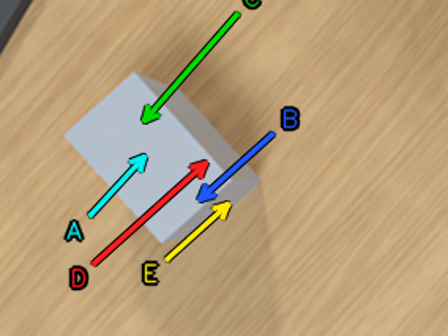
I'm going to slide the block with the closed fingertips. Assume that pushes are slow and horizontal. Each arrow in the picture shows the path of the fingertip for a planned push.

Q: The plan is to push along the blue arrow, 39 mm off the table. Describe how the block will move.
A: It slides, and turns clockwise by about 35° (seen from above).
